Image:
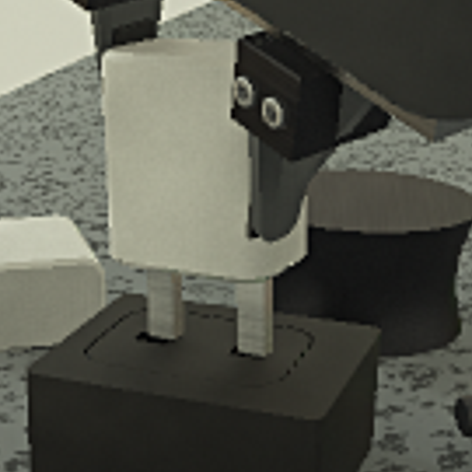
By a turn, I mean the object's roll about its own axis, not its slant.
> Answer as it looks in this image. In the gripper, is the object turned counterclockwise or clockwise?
counterclockwise

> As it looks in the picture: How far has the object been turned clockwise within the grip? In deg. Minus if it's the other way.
-21
